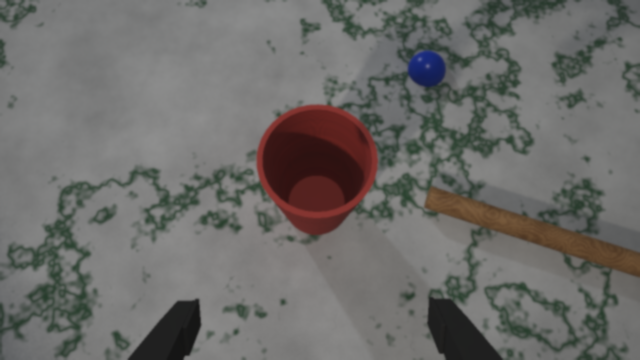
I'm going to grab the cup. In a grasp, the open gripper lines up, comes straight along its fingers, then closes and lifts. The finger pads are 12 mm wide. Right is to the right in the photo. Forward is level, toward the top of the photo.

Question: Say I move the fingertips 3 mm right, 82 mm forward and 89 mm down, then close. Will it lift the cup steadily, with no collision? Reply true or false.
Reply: true
